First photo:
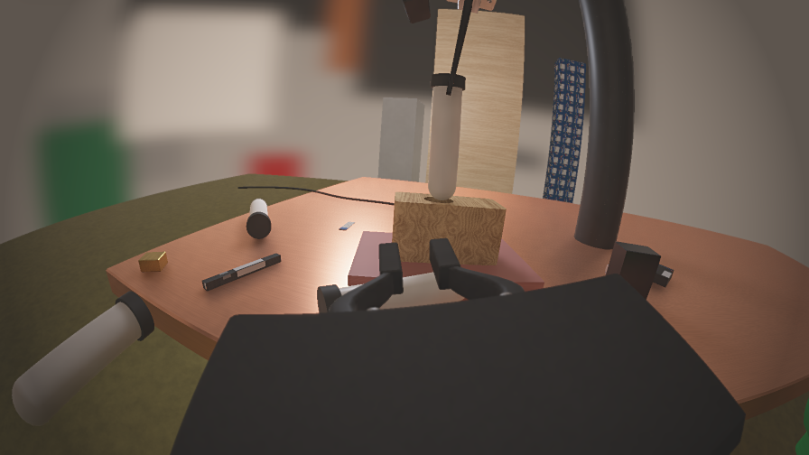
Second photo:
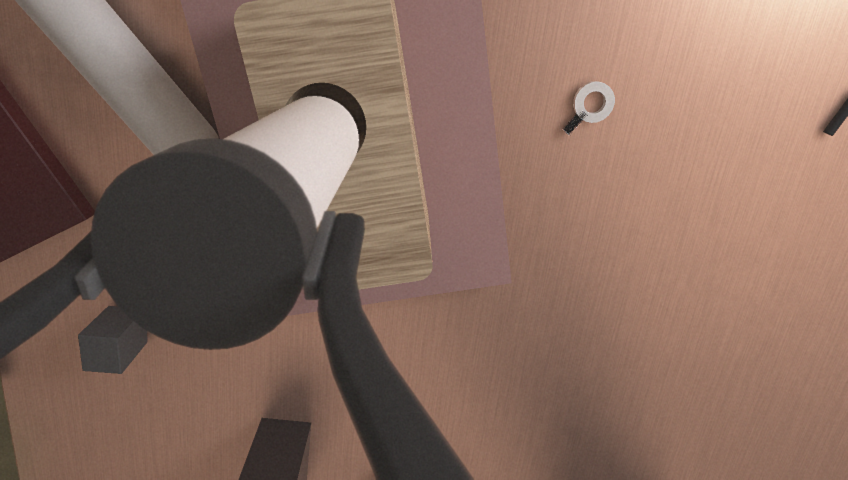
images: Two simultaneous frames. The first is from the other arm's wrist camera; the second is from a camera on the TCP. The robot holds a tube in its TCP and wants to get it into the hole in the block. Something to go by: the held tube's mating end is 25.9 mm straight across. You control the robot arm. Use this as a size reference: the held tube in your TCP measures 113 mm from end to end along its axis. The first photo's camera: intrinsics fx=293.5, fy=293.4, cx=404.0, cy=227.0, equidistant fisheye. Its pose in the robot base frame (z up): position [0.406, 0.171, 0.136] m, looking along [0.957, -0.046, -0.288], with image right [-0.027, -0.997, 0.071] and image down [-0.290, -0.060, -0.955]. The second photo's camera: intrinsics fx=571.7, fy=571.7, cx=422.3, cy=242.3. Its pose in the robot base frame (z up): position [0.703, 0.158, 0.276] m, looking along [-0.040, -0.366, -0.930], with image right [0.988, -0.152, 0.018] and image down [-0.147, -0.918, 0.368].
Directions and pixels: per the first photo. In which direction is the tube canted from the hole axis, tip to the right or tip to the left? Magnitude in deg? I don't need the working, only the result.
Right, 1°

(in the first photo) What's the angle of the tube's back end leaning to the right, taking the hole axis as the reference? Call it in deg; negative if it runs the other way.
-1

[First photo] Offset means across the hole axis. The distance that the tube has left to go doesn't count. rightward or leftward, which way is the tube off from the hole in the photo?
rightward

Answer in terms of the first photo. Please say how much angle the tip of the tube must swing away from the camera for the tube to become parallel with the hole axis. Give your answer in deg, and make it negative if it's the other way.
-1
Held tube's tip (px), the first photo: (441, 199)
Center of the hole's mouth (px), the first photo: (438, 199)
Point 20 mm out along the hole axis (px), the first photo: (440, 178)
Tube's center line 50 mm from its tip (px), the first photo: (444, 145)
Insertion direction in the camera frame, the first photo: [-0.07, 0.95, 0.29]
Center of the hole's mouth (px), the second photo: (324, 126)
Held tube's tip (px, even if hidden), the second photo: (323, 132)
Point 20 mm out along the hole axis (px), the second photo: (314, 137)
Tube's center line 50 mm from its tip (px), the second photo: (291, 164)
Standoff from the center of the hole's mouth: 0 mm
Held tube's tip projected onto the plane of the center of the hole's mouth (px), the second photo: (323, 132)
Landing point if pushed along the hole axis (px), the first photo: (441, 200)
